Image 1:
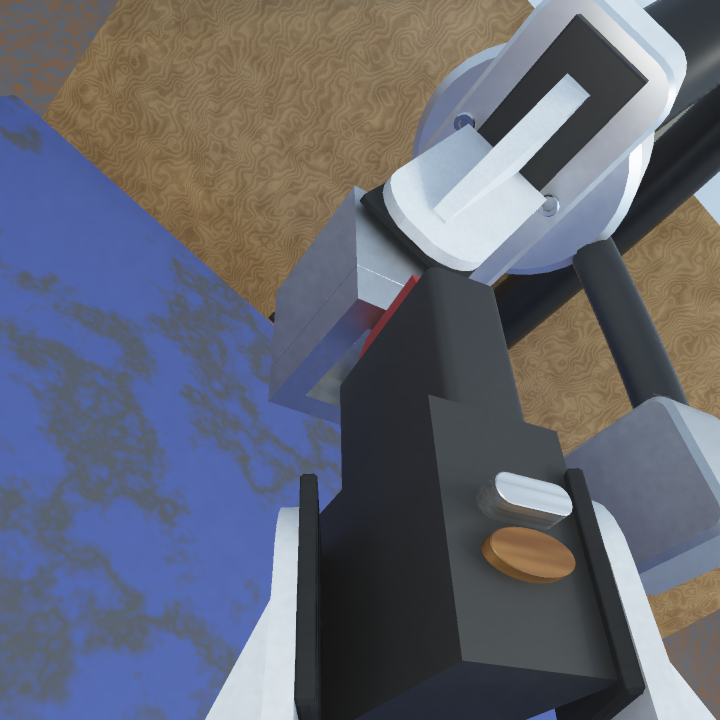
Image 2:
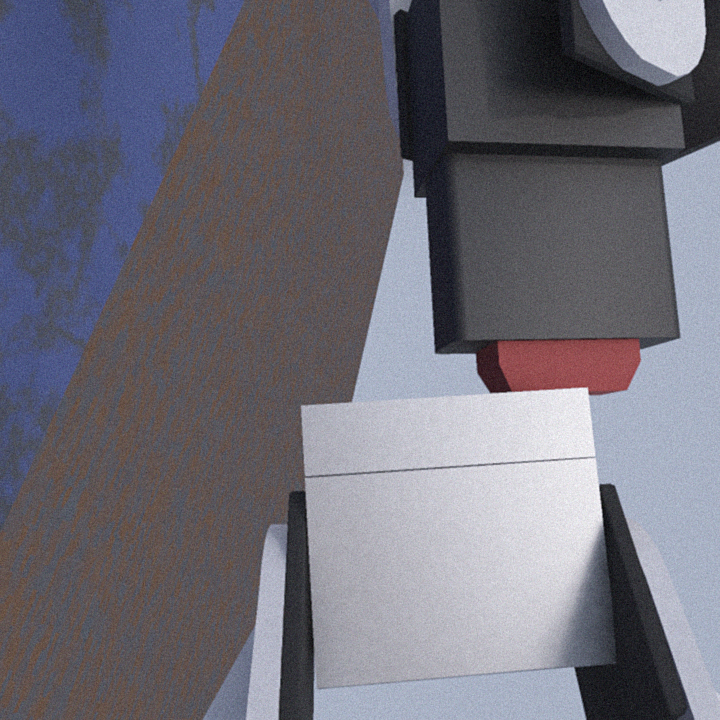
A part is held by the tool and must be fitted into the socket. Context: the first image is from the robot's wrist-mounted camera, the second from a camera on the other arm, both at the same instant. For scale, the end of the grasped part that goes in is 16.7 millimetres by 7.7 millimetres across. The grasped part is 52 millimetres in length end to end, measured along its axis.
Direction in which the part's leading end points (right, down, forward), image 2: [0.04, 0.99, -0.14]
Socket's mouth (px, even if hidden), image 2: (430, 404)
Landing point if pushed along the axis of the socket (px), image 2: (558, 397)
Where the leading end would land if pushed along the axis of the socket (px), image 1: (407, 312)
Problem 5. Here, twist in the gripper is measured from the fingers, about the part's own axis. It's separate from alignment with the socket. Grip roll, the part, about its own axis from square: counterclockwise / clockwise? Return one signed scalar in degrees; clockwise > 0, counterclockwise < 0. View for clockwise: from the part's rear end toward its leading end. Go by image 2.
25
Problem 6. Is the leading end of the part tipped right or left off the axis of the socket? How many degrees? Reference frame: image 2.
Left, 1°
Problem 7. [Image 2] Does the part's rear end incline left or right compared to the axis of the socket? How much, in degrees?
Right, 1°
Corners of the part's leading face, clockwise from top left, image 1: (412, 274), (451, 288), (403, 348), (366, 337)
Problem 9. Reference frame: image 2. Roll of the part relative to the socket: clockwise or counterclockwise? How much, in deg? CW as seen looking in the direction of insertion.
Counterclockwise, 6°
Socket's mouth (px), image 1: (362, 374)
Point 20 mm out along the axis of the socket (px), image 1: (365, 486)
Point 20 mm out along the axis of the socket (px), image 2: (416, 231)
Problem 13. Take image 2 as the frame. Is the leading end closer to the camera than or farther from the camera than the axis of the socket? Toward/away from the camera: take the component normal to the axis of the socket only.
Farther
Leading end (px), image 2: (558, 394)
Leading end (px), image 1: (407, 313)
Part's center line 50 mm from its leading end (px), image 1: (451, 693)
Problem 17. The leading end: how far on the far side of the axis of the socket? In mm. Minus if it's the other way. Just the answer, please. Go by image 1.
-13.5
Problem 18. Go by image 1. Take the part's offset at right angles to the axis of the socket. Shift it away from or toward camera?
Away
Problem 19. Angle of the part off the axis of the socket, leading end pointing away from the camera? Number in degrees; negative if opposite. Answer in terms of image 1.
1
